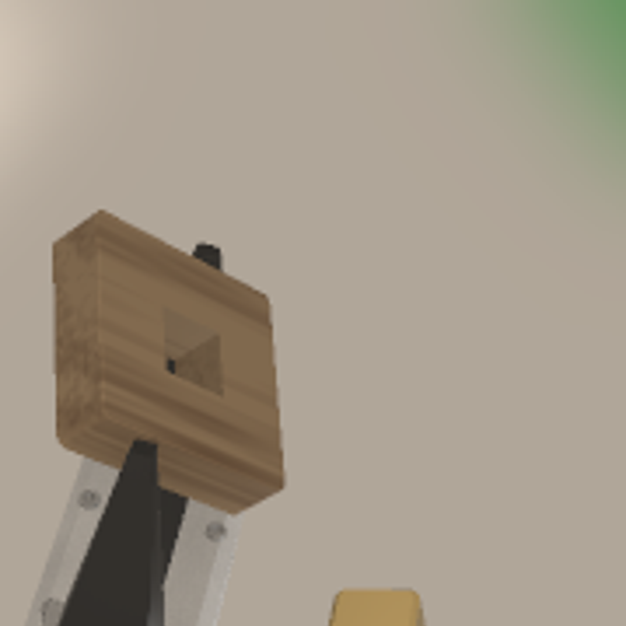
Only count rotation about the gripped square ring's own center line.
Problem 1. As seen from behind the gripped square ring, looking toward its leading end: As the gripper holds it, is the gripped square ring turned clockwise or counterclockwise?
Clockwise
